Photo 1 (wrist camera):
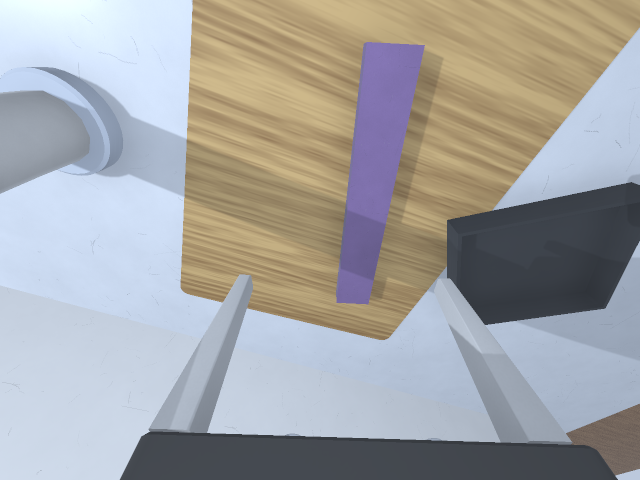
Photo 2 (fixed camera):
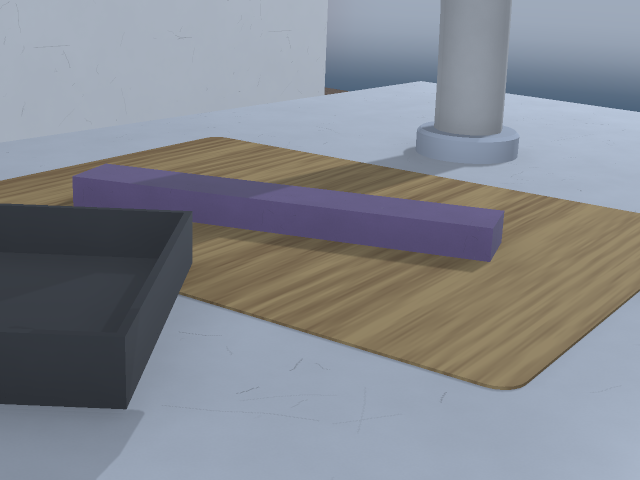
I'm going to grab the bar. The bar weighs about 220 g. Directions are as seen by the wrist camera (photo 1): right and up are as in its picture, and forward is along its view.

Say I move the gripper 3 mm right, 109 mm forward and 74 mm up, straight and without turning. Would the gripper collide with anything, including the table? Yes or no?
No

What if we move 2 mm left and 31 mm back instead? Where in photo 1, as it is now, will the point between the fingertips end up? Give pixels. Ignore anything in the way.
(346, 295)

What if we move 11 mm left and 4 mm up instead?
(321, 275)

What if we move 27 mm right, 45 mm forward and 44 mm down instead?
(375, 335)

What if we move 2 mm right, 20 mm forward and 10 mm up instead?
(343, 261)

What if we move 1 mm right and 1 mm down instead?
(345, 285)

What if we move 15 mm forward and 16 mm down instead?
(340, 305)

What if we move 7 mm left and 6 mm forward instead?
(329, 280)

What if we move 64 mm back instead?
(364, 321)
